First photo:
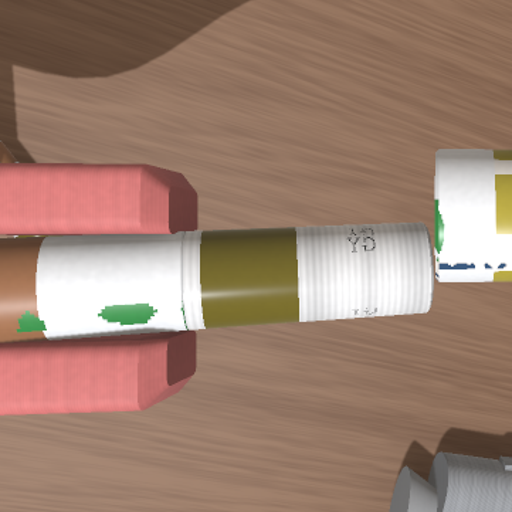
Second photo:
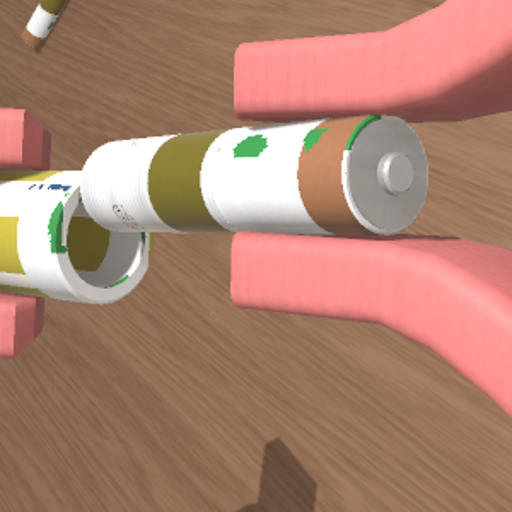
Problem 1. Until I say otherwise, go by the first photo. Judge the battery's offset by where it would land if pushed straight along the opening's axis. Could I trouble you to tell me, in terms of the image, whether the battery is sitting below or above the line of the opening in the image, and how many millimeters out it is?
Below, 6 mm

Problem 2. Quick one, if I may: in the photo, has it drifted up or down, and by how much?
Down, 6 mm

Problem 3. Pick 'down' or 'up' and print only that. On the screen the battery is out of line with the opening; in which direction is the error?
down

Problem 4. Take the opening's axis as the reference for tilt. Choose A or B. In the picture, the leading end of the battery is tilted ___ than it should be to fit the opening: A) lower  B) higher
B

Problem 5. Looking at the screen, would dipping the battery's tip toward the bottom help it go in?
Yes

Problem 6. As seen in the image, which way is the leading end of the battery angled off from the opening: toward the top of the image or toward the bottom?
top

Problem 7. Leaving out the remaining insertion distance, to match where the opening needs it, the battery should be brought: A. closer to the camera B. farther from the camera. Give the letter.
A

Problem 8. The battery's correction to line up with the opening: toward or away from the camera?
Toward

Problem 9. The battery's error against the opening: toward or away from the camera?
Away

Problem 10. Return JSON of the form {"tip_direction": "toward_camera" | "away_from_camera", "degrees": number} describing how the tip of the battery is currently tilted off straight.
{"tip_direction": "away_from_camera", "degrees": 10}

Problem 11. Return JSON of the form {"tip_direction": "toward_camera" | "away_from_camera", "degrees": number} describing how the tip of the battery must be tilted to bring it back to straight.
{"tip_direction": "toward_camera", "degrees": 10}

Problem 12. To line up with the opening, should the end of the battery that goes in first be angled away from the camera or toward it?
toward
